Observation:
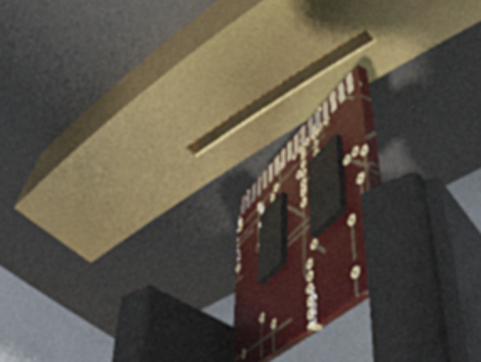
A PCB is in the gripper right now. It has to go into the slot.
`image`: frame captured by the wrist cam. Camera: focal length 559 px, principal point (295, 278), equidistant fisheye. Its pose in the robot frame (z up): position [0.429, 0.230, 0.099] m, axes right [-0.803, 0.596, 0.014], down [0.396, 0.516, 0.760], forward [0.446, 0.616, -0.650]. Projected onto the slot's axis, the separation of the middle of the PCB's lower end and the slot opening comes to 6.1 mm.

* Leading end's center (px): (295, 141)
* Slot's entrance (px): (274, 95)
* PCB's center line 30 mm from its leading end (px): (296, 318)
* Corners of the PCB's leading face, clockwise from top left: (357, 63), (366, 68), (248, 201), (240, 199)
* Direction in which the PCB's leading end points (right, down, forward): [0.00, -0.87, 0.49]
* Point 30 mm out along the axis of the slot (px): (270, 227)
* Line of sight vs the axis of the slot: 31°
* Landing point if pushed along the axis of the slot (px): (294, 119)
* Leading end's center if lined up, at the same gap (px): (273, 116)
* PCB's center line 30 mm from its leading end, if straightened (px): (298, 292)
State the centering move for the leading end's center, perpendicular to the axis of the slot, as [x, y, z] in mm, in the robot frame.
[-0.2, -5.7, 0.0]
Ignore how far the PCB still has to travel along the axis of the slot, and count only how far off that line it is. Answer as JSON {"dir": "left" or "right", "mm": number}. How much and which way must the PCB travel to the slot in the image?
{"dir": "left", "mm": 3.3}
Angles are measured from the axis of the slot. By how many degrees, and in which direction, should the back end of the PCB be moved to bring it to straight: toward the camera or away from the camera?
12°, toward the camera
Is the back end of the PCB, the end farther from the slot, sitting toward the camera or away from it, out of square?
Away from it
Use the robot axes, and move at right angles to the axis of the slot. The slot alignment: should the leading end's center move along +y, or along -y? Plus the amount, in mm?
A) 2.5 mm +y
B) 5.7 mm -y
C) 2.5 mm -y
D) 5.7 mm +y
B
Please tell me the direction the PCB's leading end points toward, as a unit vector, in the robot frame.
[-0.13, -0.15, -0.98]
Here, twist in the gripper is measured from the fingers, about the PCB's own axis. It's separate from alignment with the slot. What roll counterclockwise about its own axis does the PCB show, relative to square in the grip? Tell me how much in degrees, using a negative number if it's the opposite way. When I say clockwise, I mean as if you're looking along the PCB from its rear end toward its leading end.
23
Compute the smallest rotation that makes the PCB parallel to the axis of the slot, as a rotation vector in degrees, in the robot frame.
[9, -7, 0]
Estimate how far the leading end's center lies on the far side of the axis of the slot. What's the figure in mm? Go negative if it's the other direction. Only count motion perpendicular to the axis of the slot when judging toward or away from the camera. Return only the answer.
4.6
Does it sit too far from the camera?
Yes.
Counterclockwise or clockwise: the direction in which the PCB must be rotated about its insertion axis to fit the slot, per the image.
clockwise
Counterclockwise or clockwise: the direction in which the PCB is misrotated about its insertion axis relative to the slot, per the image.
counterclockwise
